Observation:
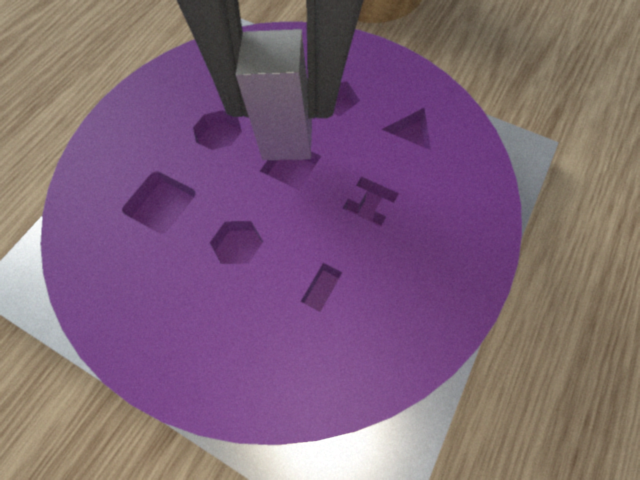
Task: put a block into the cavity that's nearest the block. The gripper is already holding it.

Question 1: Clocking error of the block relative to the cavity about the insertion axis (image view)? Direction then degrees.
CCW 28 deg

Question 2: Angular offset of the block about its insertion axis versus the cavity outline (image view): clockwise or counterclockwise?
counterclockwise

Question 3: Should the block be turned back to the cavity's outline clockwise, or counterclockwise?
clockwise

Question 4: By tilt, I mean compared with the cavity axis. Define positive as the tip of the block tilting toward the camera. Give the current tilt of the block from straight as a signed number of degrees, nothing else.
2

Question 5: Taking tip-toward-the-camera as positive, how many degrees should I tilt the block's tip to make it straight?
-2 degrees

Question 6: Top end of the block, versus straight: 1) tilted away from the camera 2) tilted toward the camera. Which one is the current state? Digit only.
1

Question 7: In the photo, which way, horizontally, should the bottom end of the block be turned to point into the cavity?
Left

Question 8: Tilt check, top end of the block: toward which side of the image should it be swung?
Right
